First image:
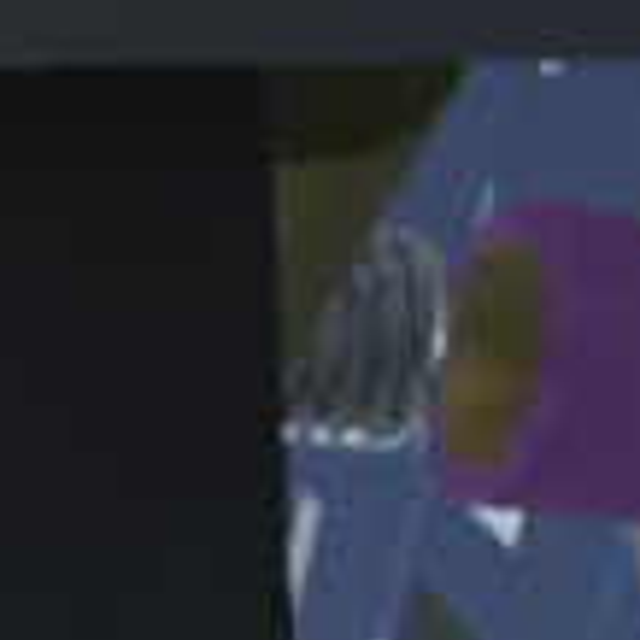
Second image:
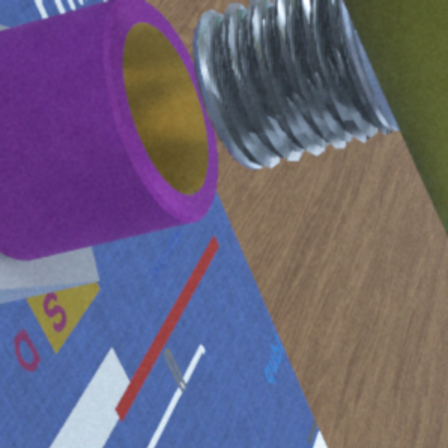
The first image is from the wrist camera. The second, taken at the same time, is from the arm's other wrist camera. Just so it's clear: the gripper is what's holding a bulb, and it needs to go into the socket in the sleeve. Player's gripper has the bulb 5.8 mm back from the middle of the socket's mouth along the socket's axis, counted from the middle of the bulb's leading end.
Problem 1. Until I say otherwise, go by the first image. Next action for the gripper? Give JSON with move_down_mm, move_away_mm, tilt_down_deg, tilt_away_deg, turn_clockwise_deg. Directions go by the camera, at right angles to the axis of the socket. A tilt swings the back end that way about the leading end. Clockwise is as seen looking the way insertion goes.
{"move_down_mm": 0.0, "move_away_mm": 0.1, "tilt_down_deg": -1, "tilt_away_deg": 1, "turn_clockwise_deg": 0}
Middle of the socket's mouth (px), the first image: (487,355)
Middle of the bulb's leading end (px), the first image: (407,344)
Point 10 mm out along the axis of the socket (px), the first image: (346,337)
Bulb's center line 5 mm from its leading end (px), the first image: (336,336)
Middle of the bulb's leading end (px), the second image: (228,93)
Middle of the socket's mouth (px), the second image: (168,109)
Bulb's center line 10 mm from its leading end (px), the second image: (336,62)
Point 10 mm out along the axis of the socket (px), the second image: (274,82)
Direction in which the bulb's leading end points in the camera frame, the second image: [-0.95, 0.21, 0.22]
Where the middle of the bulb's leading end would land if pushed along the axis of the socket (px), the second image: (167,109)
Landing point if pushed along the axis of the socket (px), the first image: (488,355)

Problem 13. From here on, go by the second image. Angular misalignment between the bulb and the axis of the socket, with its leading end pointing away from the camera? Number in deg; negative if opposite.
0
